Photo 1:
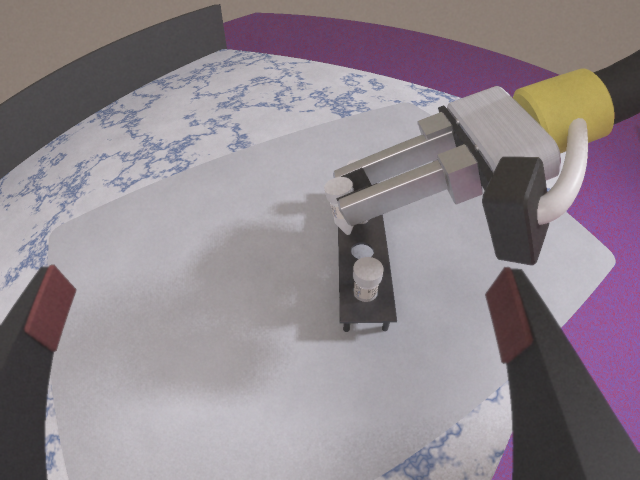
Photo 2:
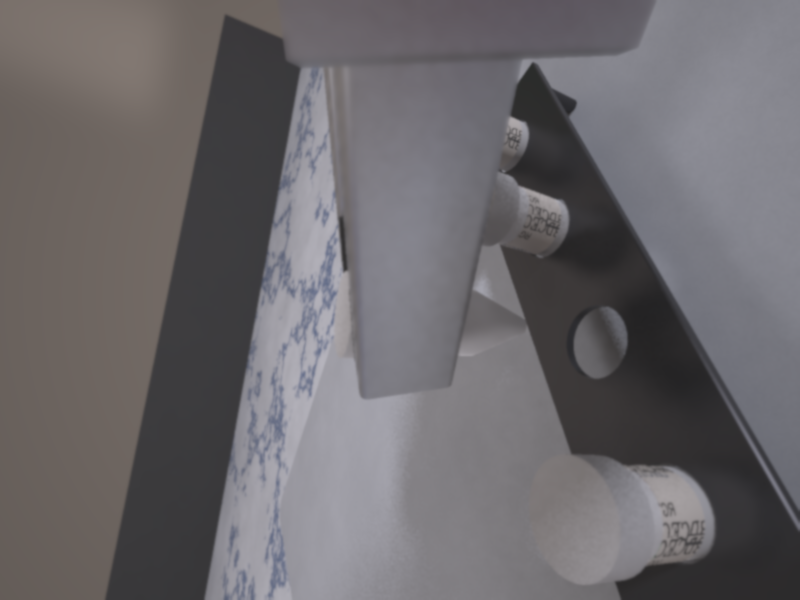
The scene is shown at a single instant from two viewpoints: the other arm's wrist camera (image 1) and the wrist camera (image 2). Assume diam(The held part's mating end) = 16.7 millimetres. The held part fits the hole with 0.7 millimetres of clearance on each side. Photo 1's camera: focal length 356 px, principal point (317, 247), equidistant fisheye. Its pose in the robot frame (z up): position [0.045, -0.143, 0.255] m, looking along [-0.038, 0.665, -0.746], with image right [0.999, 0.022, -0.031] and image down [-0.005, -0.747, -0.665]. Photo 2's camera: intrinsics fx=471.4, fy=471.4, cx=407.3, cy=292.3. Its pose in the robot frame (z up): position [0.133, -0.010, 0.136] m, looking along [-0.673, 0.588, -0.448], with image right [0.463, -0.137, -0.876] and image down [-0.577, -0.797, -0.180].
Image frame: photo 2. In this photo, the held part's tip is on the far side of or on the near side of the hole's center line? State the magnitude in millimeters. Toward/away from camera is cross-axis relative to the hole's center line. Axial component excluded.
15 mm to the far side
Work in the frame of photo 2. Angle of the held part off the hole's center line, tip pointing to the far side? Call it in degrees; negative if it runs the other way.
-7.8
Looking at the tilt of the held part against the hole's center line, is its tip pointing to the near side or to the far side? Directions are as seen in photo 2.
Near side
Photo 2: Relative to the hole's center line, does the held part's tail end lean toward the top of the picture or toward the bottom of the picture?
Down
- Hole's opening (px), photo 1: (362, 250)
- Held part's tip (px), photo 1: (348, 232)
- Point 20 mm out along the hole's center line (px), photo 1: (364, 233)
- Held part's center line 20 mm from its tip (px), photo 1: (344, 214)
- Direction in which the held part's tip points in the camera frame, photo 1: [0.20, 0.66, 0.73]
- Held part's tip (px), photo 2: (522, 326)
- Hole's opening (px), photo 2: (594, 341)
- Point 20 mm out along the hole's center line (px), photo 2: (533, 329)
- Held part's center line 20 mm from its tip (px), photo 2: (453, 321)
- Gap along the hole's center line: 10 mm
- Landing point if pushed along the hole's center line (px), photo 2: (551, 331)
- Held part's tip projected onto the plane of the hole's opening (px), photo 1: (347, 241)
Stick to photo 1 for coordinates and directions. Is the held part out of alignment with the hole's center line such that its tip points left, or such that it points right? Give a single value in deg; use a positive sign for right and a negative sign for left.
+9.8
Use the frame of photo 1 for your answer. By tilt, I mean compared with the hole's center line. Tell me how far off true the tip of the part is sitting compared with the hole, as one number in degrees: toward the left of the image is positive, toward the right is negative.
-9.8°
